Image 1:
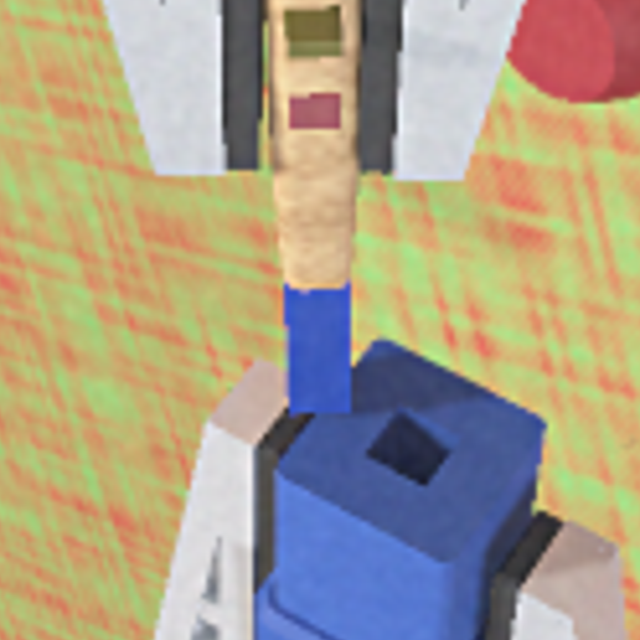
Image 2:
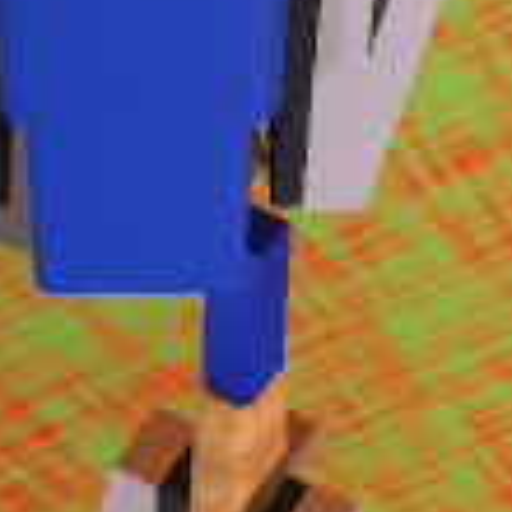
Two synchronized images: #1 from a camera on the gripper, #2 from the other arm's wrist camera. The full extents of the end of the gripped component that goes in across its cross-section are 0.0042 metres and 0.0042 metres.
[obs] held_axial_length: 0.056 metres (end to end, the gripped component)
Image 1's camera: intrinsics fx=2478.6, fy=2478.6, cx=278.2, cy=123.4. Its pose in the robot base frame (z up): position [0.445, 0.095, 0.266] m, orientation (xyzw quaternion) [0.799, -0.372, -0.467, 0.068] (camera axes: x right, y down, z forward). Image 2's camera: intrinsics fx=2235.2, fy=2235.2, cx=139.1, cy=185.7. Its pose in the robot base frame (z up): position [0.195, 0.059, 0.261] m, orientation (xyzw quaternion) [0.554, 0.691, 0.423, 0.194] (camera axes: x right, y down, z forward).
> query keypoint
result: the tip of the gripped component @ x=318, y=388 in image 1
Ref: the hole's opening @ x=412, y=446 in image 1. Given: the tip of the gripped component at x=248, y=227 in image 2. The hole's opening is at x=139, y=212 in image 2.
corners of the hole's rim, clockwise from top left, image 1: x=400, y=405, x=461, y=437, x=425, y=488, x=363, y=455
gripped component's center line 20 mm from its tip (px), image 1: x=315, y=203
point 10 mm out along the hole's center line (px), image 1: x=419, y=356
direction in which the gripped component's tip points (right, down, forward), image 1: [0.02, 0.65, 0.76]
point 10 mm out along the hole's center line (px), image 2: x=139, y=306
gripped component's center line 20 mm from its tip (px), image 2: x=240, y=413
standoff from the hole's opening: 1.3 mm
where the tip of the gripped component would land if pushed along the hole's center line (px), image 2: x=249, y=215
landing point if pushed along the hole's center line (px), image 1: x=318, y=400

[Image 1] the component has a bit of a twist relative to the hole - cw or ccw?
ccw

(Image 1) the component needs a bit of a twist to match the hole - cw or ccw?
cw

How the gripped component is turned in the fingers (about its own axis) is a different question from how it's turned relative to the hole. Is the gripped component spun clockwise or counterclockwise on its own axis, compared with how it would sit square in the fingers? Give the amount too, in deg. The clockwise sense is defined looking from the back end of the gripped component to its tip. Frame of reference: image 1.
2 degrees counterclockwise

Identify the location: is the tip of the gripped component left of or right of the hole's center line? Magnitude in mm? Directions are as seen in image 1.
6.5 mm left

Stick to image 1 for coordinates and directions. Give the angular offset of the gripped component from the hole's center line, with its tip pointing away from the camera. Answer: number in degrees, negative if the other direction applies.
2

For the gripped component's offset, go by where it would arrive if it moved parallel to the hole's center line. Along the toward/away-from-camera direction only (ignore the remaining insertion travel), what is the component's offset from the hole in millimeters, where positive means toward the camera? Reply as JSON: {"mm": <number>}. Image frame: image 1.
{"mm": -3.3}
